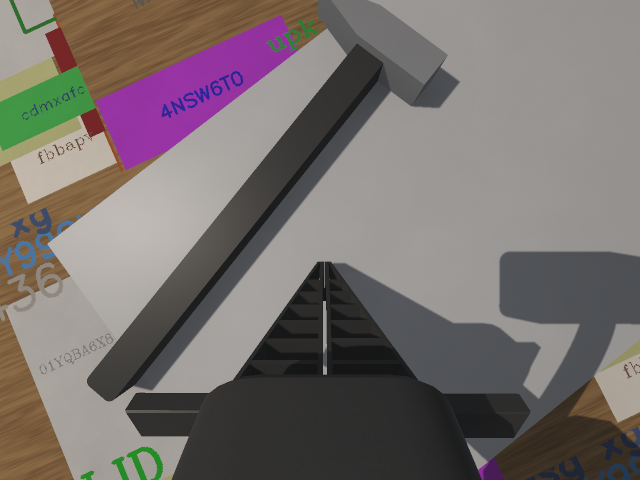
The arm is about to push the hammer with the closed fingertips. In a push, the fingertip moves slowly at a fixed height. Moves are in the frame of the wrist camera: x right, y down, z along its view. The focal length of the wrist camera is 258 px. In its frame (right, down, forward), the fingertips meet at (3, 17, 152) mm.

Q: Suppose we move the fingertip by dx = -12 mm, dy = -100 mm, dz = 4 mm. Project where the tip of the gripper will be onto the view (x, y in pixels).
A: (303, 104)

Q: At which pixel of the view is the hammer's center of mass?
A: (360, 77)

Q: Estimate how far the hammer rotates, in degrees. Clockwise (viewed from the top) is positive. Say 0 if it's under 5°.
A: 28
